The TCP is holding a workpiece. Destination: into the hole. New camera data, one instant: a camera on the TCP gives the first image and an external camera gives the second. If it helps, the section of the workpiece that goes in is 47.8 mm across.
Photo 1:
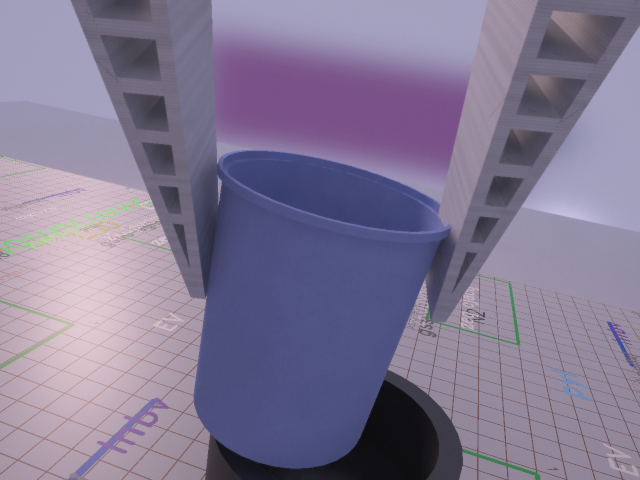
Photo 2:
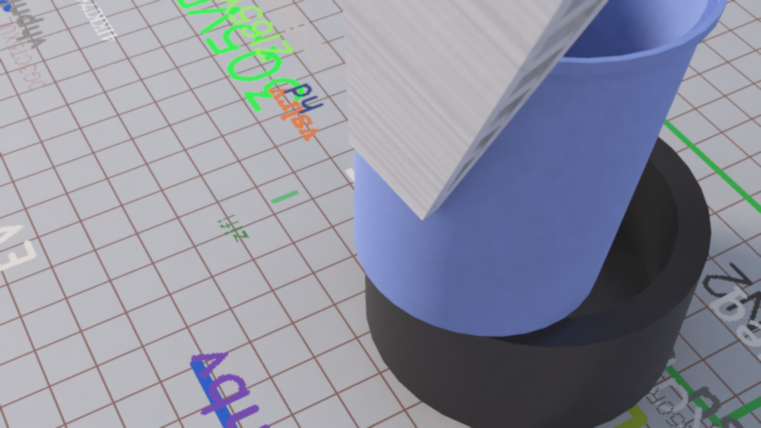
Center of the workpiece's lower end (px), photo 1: (280, 402)
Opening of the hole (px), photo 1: (337, 420)
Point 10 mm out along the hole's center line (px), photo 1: (343, 390)
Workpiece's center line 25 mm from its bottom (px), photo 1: (300, 325)
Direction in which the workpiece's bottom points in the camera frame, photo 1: [-0.24, 0.91, 0.33]
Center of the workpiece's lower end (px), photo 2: (476, 238)
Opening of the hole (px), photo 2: (535, 204)
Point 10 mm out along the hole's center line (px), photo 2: (541, 170)
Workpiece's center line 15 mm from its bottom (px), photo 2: (488, 182)
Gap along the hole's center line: 2.2 mm
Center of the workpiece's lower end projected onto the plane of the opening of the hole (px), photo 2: (476, 245)
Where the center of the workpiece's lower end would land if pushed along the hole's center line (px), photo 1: (279, 408)
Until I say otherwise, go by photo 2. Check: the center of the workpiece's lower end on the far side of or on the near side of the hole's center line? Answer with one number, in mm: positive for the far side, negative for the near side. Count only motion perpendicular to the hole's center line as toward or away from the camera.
-13.0
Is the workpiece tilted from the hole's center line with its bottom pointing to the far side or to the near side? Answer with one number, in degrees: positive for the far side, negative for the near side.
-4
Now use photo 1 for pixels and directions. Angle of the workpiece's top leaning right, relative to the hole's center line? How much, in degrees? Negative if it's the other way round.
+5
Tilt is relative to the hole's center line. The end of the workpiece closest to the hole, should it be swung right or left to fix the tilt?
It should be swung right.
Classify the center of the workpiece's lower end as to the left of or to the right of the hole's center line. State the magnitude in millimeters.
16.8 mm left
